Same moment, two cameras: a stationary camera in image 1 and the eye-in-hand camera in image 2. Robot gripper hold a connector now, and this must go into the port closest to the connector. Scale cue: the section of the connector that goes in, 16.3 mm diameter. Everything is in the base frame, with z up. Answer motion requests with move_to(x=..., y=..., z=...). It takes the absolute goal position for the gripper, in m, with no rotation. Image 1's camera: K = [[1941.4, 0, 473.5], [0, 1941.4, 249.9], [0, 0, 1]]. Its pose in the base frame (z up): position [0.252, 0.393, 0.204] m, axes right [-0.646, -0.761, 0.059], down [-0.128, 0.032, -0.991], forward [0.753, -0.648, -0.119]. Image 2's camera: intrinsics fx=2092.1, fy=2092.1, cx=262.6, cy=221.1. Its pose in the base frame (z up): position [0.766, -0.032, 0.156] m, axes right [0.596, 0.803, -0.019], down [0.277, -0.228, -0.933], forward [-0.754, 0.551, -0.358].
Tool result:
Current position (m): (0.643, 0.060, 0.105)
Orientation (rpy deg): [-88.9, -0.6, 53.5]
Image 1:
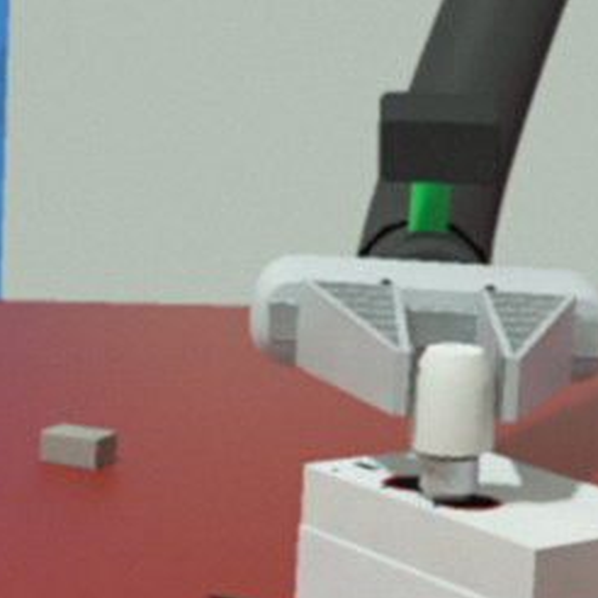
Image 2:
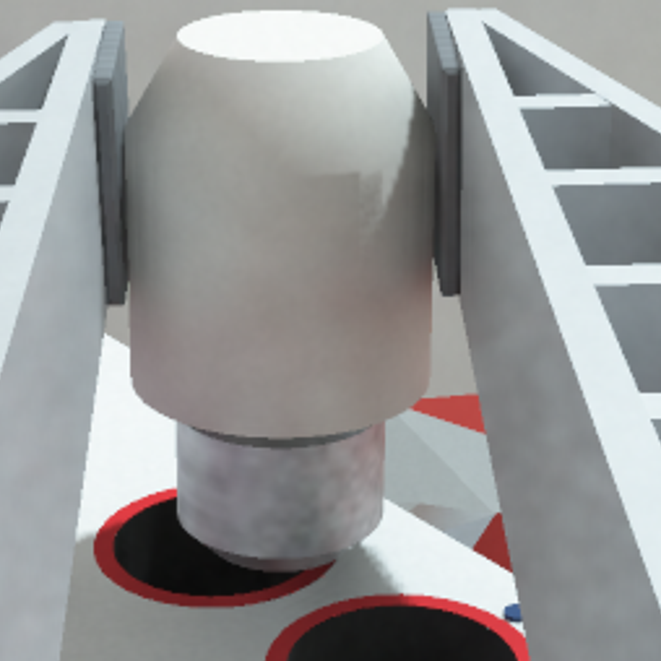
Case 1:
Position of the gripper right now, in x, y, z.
(0.643, 0.060, 0.105)
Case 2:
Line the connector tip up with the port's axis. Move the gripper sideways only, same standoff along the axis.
move_to(x=0.639, y=0.057, z=0.105)
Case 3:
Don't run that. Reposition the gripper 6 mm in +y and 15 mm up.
move_to(x=0.643, y=0.066, z=0.120)
